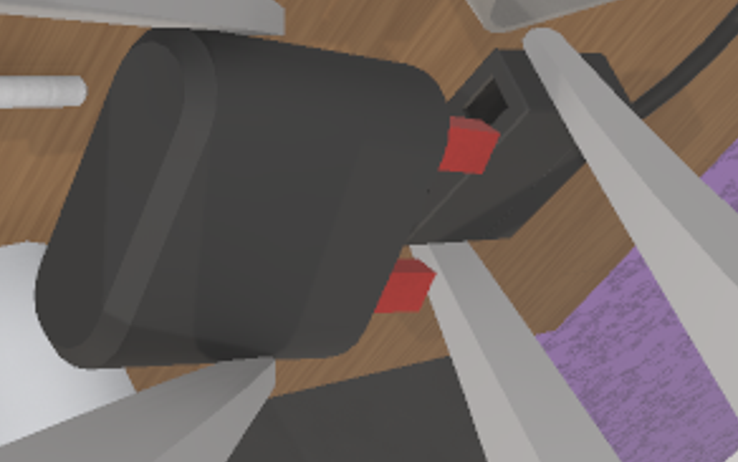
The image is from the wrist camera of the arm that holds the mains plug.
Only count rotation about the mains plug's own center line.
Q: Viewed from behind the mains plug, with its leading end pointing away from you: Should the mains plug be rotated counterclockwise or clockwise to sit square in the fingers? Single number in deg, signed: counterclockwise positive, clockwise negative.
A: +25

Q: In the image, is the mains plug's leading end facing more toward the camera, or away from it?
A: Away

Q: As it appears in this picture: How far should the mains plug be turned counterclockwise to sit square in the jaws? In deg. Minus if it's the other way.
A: +25

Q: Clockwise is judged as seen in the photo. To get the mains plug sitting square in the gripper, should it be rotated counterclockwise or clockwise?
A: Counterclockwise
